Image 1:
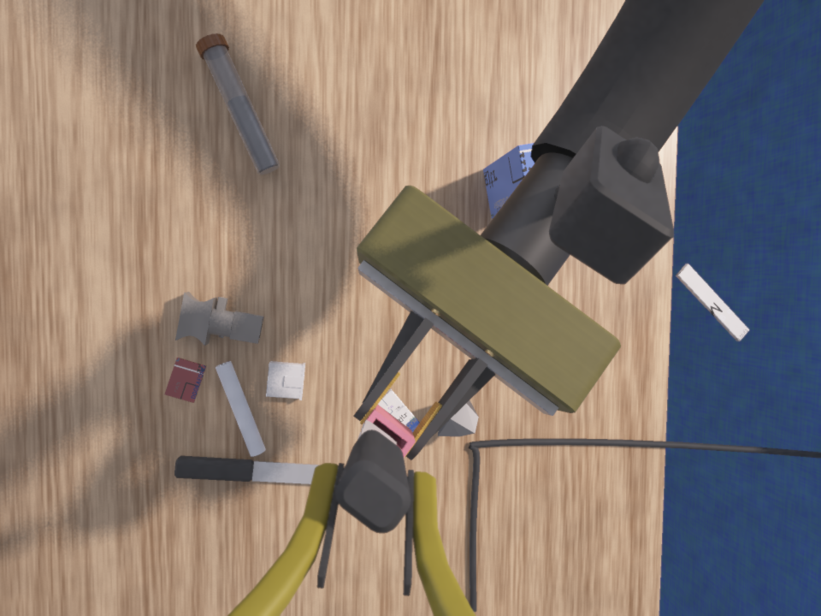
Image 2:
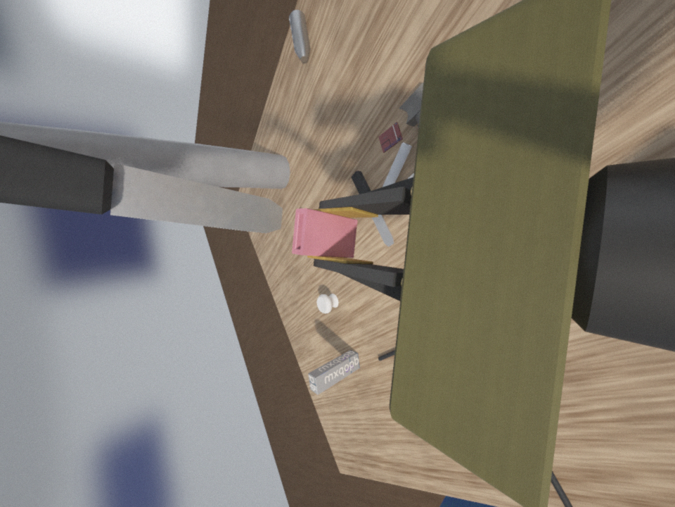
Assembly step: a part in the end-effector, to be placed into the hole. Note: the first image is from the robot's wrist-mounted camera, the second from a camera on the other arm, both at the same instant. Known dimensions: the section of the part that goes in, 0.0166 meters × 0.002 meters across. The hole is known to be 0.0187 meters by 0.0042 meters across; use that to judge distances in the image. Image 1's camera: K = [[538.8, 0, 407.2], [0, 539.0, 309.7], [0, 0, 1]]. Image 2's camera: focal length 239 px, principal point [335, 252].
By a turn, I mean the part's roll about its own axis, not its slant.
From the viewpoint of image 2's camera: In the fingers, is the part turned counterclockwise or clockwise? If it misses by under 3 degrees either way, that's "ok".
clockwise

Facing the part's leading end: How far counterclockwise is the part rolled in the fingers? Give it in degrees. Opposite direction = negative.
31

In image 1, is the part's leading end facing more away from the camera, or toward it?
away

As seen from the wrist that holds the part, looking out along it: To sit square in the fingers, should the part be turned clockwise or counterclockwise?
counterclockwise

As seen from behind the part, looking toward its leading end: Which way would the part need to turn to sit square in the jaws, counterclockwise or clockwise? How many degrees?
31 degrees counterclockwise
